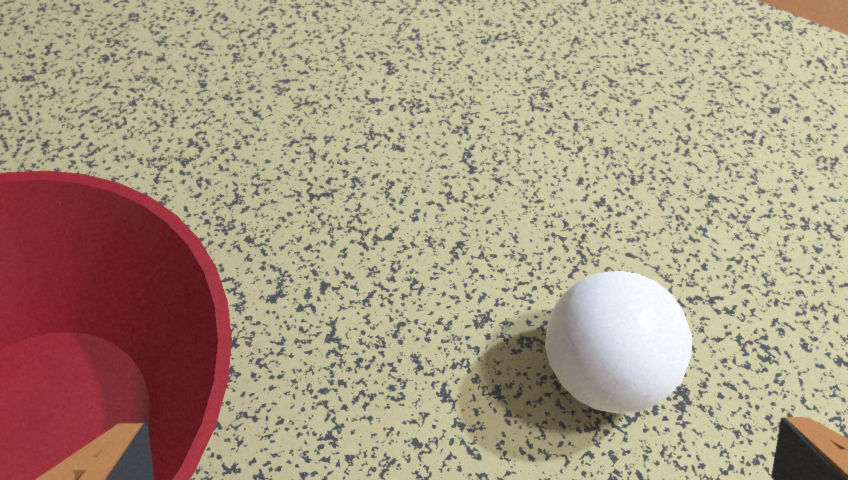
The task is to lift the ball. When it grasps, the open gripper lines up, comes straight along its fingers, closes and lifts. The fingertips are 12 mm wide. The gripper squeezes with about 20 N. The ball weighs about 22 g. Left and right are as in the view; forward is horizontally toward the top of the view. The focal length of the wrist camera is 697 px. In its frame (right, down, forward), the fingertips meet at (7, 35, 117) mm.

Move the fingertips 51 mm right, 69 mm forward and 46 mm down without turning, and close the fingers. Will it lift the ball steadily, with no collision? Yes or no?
No

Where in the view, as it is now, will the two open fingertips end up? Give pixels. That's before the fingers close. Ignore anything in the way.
(440, 257) and (813, 255)

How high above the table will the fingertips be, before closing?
45 mm

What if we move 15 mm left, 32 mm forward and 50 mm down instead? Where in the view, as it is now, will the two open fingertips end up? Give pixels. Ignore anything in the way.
(180, 386) and (596, 383)

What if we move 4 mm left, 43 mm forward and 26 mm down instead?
(208, 302) and (657, 299)

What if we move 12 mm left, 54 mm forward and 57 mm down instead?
(214, 320) and (590, 318)
